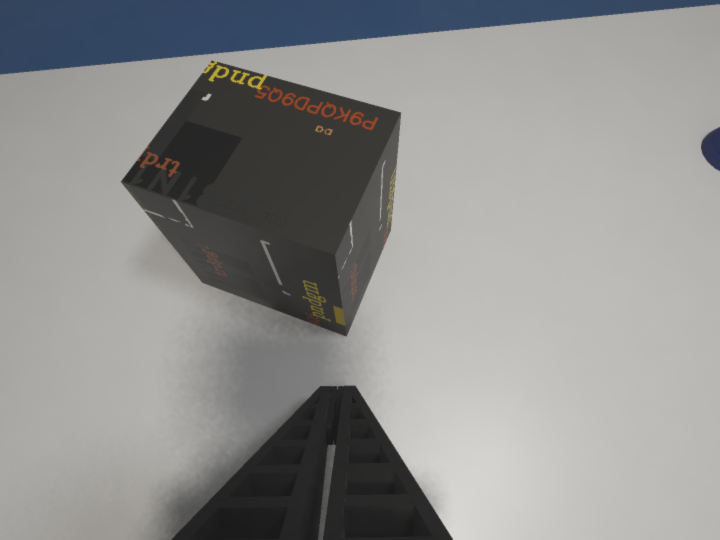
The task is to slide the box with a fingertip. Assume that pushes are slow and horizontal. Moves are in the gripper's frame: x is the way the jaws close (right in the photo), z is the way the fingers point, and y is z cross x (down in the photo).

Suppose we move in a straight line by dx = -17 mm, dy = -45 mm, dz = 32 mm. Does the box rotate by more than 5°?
Yes
